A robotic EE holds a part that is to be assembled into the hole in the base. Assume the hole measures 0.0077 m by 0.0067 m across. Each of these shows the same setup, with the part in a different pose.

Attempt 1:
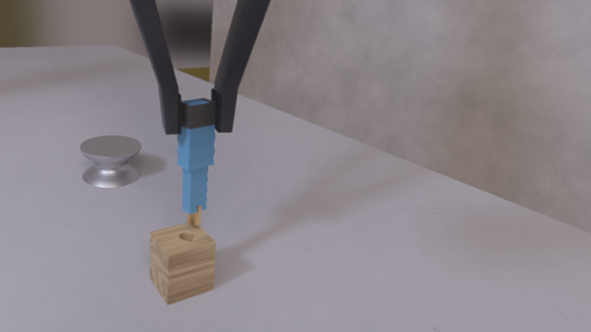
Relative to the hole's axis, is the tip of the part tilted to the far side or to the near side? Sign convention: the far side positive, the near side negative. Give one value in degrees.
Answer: -1

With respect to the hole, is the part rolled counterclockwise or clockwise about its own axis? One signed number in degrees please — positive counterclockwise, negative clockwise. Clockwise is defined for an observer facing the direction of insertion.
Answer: 8

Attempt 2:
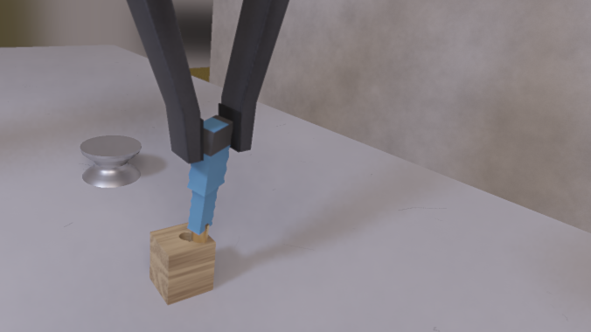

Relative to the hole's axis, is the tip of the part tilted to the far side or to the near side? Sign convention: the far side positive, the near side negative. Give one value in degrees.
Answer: 9

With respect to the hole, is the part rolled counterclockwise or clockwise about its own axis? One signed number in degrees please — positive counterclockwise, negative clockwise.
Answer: 25

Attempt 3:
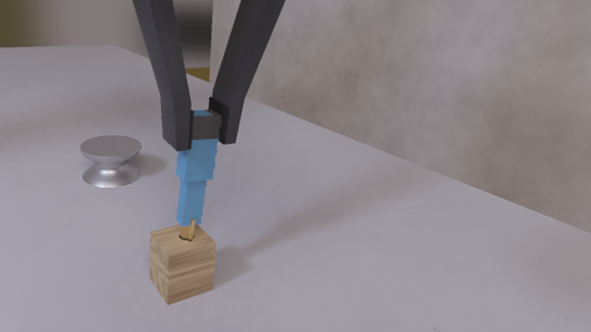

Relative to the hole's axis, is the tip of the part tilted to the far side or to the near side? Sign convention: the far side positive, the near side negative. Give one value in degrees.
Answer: -1

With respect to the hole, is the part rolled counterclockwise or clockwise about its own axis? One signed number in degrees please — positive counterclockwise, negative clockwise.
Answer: -2

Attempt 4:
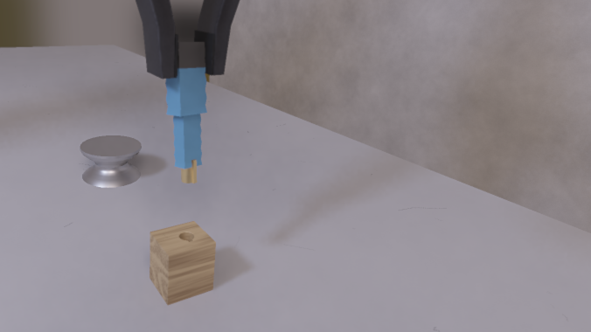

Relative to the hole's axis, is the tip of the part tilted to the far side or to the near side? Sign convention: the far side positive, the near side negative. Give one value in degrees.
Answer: -8

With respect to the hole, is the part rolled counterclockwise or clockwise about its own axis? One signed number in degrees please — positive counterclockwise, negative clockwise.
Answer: 13
